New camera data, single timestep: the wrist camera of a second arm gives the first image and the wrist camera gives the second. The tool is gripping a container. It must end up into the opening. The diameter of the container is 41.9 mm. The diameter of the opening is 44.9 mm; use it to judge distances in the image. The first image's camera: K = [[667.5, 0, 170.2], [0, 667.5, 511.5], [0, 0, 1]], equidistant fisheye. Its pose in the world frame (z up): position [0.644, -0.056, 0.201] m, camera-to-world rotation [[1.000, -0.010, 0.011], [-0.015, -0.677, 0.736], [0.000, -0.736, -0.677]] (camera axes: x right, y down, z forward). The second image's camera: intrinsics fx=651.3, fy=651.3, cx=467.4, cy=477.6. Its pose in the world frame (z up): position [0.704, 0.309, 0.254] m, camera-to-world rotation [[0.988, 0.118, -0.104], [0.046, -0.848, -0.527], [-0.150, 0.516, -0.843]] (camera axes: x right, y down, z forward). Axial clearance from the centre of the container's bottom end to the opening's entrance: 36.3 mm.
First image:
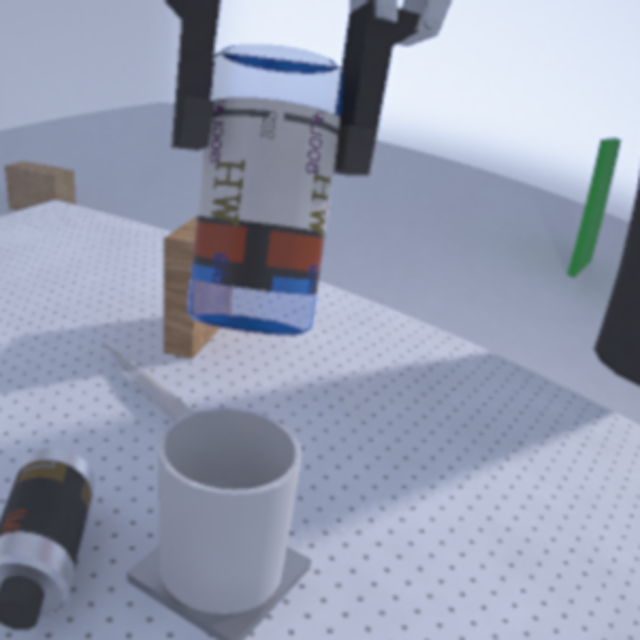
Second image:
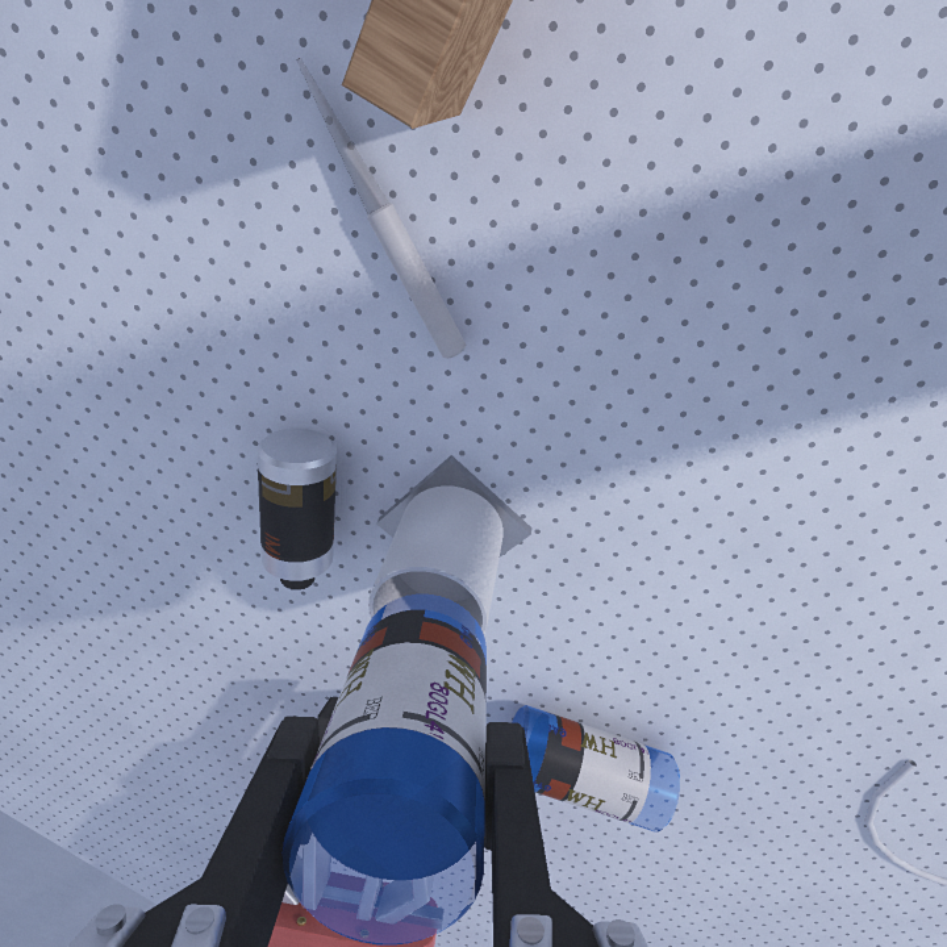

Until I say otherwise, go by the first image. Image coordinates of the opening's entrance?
x=229, y=446
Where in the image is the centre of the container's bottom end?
x=249, y=323
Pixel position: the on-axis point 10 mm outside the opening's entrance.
x=231, y=422
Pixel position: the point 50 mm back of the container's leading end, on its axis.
x=266, y=175
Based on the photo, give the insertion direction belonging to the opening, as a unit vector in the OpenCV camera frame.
[0.00, 0.74, 0.68]
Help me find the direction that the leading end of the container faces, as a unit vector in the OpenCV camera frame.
[-0.09, 0.90, 0.43]
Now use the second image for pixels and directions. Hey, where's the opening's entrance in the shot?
x=427, y=615
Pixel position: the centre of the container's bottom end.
x=424, y=648
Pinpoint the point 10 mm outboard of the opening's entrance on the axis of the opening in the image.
x=422, y=632
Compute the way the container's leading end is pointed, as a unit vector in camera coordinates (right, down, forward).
[0.03, -0.25, 0.97]
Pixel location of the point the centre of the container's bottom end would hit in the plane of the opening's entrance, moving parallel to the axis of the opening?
x=444, y=578
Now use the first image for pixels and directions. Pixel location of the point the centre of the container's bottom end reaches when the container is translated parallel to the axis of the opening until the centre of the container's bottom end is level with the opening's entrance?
x=242, y=413
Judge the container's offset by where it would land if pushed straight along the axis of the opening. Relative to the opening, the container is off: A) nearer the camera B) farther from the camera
B
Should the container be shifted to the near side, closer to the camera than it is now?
Yes
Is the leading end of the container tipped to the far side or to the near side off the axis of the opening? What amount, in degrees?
near side, 18°
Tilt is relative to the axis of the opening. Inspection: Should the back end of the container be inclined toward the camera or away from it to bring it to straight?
The back end should be inclined 18° toward the camera.
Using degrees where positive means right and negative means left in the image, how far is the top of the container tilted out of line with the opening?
3°
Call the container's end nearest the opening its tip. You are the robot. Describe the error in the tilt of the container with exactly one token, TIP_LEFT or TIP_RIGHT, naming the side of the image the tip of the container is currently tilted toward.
TIP_LEFT
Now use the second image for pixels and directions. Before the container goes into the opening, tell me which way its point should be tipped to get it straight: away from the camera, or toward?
Toward
